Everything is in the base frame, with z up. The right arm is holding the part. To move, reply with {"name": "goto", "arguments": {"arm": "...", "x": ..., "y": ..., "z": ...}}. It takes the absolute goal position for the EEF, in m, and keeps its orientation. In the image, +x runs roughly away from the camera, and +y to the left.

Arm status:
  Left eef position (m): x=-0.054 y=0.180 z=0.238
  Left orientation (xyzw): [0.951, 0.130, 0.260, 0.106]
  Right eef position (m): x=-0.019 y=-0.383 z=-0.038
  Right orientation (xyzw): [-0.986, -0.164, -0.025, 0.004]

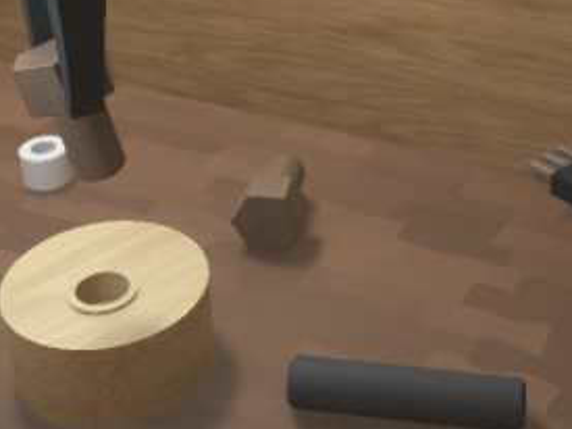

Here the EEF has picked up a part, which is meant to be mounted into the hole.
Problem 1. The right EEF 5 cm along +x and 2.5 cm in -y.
{"name": "goto", "arguments": {"arm": "right", "x": 0.031, "y": -0.408, "z": -0.038}}

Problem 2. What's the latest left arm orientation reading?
[0.951, 0.130, 0.260, 0.106]
